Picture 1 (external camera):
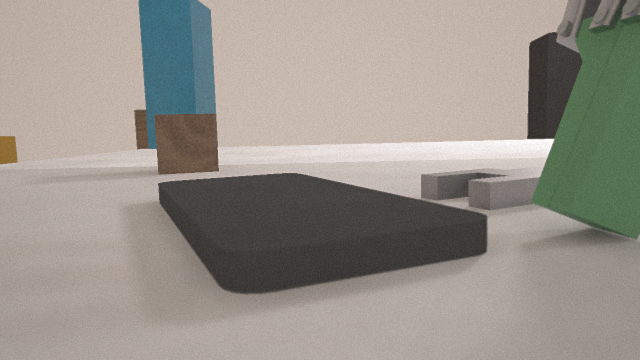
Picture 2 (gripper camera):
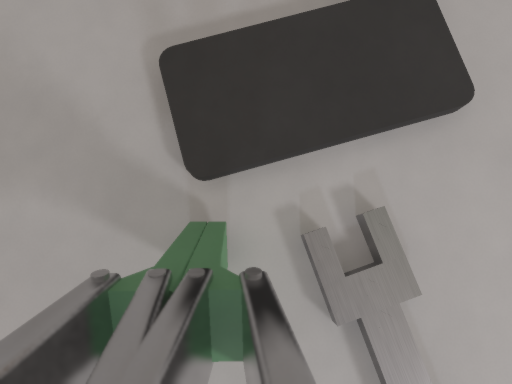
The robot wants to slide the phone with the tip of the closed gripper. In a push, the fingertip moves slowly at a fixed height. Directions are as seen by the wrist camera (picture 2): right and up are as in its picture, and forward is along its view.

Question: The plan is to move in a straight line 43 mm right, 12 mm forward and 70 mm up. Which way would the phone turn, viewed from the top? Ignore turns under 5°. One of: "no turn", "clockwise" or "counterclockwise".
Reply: clockwise
